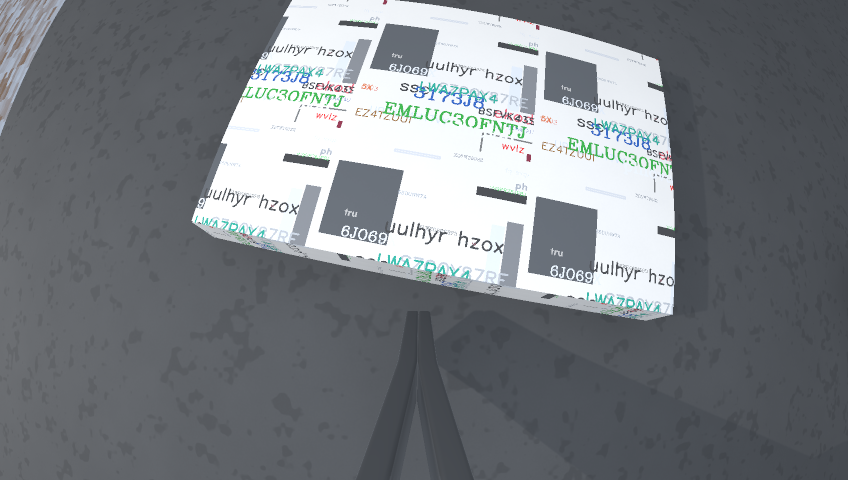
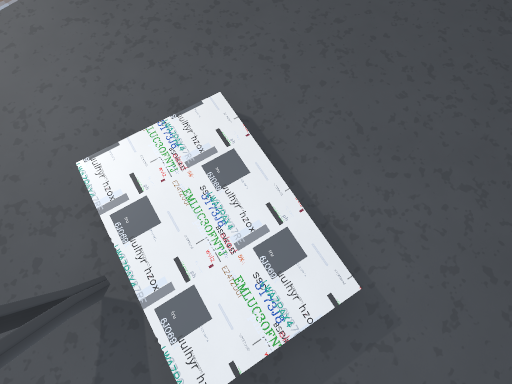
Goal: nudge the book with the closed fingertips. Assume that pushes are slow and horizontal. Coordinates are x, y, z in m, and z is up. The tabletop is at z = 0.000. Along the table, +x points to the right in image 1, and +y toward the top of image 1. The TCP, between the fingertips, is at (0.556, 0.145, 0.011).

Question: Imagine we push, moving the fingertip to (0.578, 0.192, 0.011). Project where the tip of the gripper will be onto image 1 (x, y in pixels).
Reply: (472, 214)

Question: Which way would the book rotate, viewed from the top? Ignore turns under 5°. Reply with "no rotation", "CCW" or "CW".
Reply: CCW

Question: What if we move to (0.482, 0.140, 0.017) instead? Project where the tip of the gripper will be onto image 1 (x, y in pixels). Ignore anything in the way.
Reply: (227, 336)

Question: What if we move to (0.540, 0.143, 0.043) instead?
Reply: (366, 330)
